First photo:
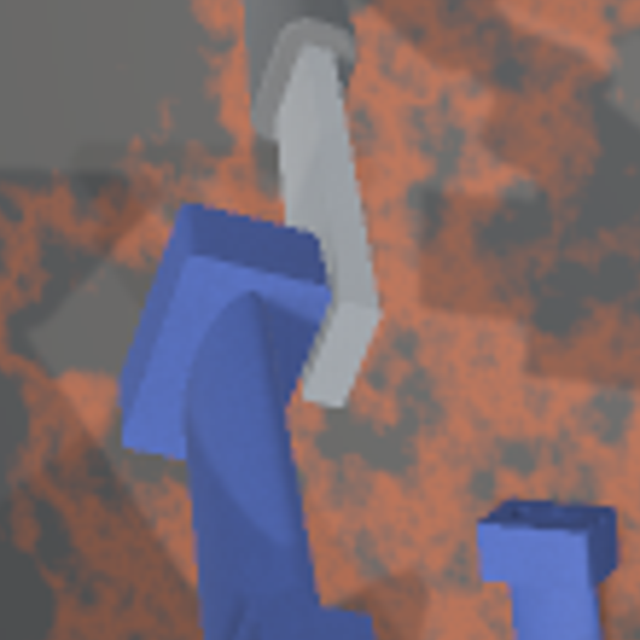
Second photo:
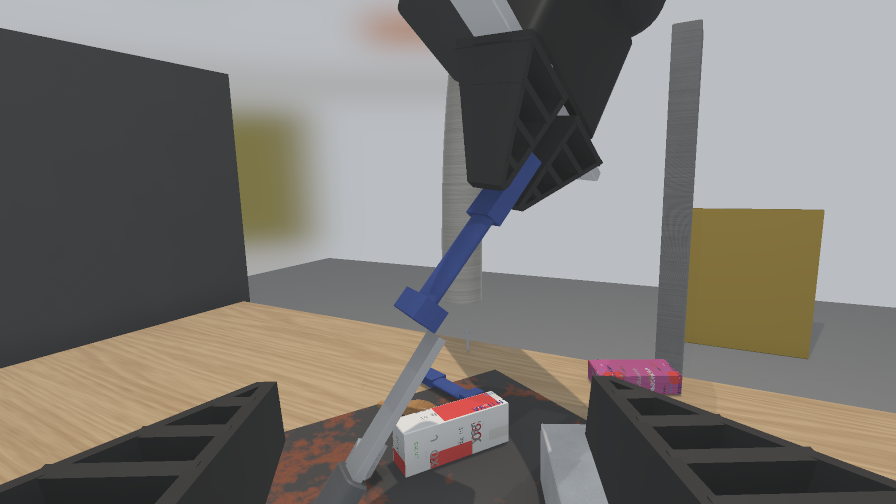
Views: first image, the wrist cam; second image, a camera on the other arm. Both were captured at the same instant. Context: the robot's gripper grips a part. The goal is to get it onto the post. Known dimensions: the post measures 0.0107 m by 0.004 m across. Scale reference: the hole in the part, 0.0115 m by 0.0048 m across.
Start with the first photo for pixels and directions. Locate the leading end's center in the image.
[217, 309]
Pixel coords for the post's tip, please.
[341, 355]
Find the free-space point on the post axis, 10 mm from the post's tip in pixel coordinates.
[349, 417]
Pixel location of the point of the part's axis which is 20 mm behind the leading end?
[235, 441]
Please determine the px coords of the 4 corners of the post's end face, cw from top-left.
[340, 300], [382, 311], [342, 409], [300, 398]
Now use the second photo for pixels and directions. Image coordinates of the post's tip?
[436, 335]
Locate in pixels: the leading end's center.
[413, 319]
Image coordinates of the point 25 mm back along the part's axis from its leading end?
[449, 267]
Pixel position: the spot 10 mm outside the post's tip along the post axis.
[449, 313]
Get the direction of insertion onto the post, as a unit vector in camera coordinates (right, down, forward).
[-0.52, 0.84, -0.15]
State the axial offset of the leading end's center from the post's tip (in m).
0.0005
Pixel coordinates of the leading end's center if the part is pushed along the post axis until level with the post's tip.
[412, 320]
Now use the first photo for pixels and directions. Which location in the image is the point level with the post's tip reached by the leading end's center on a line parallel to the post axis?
[217, 306]
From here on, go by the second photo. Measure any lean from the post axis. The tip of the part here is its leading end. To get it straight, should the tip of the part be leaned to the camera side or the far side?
Lean it 2° to the far side.
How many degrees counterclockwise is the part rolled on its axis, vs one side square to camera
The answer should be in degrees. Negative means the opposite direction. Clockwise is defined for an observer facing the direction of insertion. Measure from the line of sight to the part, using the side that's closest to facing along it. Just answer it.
+29
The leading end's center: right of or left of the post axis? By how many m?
0.0112 m left
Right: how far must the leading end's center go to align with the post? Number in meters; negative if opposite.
+0.0112
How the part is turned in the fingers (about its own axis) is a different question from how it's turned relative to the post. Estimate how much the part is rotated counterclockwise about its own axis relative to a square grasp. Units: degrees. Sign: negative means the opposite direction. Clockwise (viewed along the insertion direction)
-19
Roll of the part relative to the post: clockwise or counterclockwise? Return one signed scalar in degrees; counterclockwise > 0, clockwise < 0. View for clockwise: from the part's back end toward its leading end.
0
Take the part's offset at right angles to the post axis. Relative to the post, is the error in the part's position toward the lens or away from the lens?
Toward the lens
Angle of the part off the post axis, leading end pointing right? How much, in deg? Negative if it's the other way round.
-3
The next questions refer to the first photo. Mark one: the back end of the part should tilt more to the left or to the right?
left
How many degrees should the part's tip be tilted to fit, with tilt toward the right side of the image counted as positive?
3°
